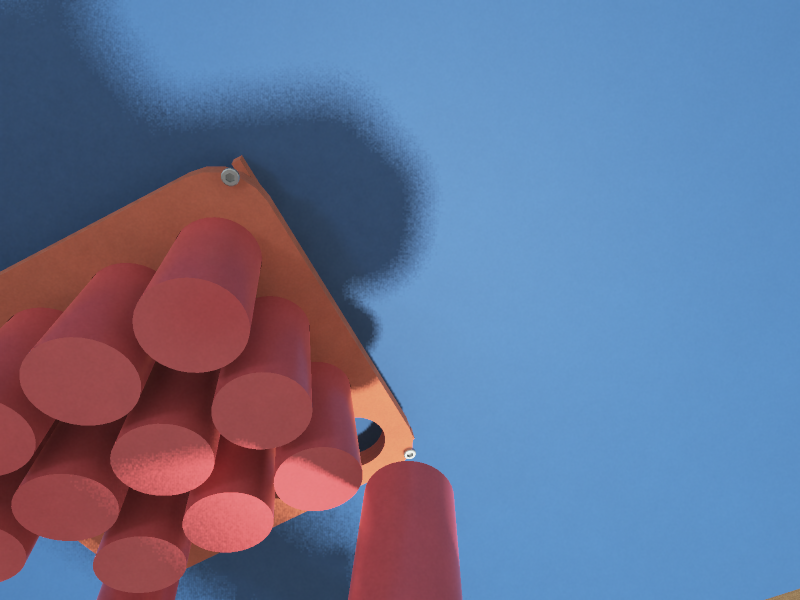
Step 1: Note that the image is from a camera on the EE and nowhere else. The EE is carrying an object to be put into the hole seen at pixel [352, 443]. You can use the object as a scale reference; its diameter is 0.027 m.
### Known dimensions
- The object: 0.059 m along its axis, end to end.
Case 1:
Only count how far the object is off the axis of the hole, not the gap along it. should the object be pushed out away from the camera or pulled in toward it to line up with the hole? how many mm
pushed out away from the camera, 25.3 mm
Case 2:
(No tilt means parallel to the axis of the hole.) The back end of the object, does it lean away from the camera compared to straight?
No
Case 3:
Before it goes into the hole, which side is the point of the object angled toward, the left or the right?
It's angled toward the right.
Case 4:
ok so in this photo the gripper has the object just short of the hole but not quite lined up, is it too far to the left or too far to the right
too far to the right
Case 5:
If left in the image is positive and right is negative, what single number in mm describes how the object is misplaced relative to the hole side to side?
-15.9 mm
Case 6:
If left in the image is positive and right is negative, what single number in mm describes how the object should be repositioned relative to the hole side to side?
+15.9 mm
